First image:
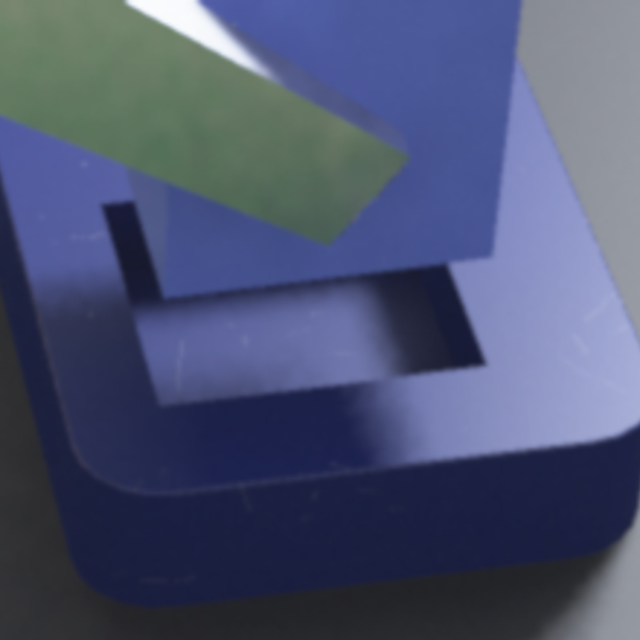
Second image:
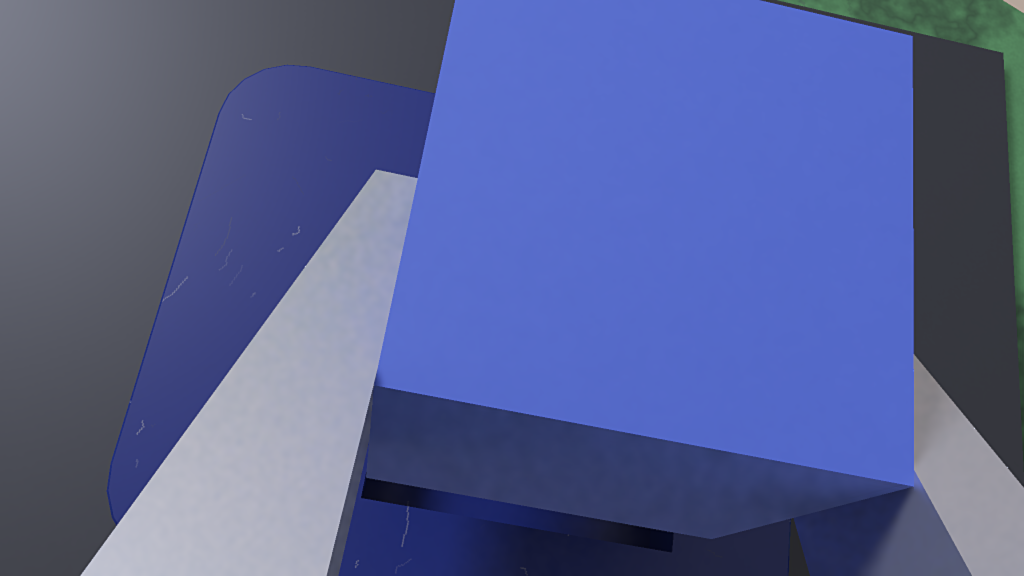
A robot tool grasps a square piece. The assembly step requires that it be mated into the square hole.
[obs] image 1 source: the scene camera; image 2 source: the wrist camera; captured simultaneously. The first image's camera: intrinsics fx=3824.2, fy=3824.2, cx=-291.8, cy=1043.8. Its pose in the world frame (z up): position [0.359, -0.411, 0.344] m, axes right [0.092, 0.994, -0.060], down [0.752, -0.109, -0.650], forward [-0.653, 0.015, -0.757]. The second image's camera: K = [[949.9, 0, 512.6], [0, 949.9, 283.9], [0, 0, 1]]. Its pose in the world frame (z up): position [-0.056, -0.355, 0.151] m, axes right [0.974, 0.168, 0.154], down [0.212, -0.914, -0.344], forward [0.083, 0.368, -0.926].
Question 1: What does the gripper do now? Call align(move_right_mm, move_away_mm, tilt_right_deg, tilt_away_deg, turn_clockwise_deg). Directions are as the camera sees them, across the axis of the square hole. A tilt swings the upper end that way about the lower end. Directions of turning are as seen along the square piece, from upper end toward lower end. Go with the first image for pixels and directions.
align(0.4, 0.1, 0, 0, 0)

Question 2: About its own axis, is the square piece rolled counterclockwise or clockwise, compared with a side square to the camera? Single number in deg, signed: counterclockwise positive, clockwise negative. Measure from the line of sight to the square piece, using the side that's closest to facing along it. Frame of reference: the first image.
14

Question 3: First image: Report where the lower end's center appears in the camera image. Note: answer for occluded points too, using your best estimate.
(293, 177)

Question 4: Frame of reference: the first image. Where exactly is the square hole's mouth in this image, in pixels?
(289, 283)

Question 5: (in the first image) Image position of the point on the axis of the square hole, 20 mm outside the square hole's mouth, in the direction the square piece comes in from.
(297, 157)

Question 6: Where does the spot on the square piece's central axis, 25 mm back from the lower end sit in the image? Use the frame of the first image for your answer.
(304, 11)

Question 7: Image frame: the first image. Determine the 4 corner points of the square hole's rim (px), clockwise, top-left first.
(100, 204), (411, 167), (488, 366), (159, 405)

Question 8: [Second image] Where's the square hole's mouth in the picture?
(540, 373)

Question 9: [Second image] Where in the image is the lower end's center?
(564, 341)

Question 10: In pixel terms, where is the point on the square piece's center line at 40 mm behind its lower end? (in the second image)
(661, 209)

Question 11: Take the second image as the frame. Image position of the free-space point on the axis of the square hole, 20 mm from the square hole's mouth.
(570, 331)

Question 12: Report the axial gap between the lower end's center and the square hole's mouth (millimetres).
17.0 mm

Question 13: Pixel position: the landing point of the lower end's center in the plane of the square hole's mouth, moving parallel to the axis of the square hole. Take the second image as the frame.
(540, 376)

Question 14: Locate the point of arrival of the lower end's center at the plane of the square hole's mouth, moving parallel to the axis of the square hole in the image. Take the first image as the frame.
(286, 283)

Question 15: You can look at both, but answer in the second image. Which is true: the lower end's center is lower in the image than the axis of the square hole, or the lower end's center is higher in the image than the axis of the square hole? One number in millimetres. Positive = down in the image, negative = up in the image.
0.4
